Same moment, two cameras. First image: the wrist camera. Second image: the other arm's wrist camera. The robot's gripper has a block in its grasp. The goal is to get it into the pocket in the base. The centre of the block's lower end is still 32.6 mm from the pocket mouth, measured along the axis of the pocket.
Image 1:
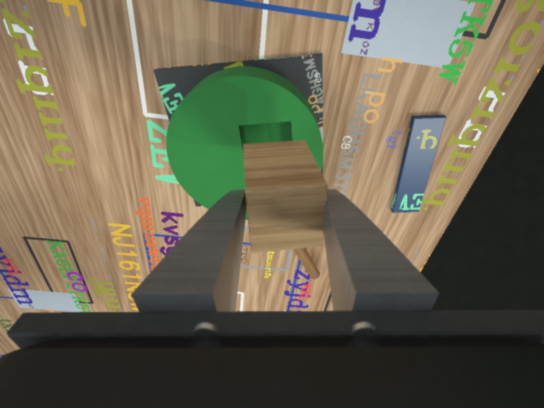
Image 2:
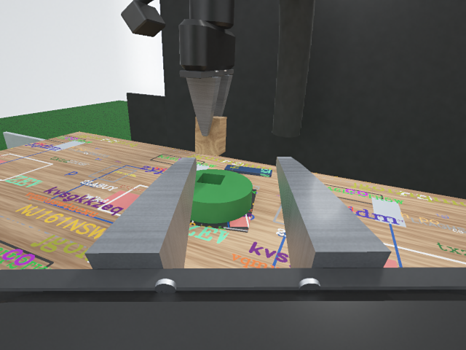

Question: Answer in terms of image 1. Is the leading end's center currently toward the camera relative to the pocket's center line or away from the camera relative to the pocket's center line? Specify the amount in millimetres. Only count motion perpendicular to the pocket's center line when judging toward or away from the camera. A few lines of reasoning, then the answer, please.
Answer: Image 1: leading end at (275, 169), pocket at (267, 147)
Image 2: leading end at (210, 152), pocket at (211, 178)
Let g be the gap along the axis, d the offset away from image 1's camera, and s the offset to the right in image 1
s ≈ 4.9 mm
In image 1 it looks 10.2 mm out along the axis: 0.42 g + 0.91 d - 0.03 s = 10.2
In image 2 it looks 32.2 mm out along the axis: 0.91 g - 0.16 d + 0.37 s = 32.2
Solving: g = 32.7 mm, d = -3.7 mm
Answer: toward, 3.7 mm

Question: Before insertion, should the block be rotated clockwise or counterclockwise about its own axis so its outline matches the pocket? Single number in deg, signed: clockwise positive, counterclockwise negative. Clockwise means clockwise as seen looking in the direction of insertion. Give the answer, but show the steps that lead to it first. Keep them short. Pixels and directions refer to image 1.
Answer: Across its leading end, its midline runs from (245, 171) to (304, 167)
Matched to the pocket, that would run from (246, 173) to (304, 165)
So it's rolled about 4° clockwise
Answer: -4

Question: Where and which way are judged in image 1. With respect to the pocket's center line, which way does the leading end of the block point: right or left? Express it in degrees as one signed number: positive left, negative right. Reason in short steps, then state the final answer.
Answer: Leading end at (275, 169)
30 mm back along its center line: (282, 202)
If it were straight, that would be at (273, 204)
The difference has a component of 8.7 px right
At about 2.4 px/mm, that's 8.7 / 2.4 = 3.6 mm
Its back end leans asin(3.6 / 30) = 7° that way, so its leading end points left
Answer: 7
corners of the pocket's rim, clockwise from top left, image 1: (238, 125), (291, 121), (294, 168), (246, 171)
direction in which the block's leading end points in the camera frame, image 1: [-0.12, -0.56, 0.82]
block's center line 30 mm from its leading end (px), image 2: (211, 127)
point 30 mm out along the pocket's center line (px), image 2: (211, 156)
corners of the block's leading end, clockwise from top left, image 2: (195, 153), (203, 149), (225, 151), (218, 155)
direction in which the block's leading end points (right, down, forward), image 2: [-0.05, 0.96, 0.27]
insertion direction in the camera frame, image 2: [-0.04, 0.92, 0.39]
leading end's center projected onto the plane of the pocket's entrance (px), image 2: (210, 176)
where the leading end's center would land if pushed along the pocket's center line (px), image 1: (276, 143)

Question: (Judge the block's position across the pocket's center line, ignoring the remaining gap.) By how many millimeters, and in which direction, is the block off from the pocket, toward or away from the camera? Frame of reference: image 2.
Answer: 5.9 mm away from the camera

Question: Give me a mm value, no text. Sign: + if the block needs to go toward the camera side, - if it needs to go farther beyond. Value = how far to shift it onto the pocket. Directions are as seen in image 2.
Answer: 5.9

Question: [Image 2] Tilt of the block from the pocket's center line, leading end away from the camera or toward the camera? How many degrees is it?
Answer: toward, 7°

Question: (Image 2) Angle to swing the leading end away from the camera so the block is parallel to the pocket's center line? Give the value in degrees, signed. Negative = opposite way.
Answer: 7
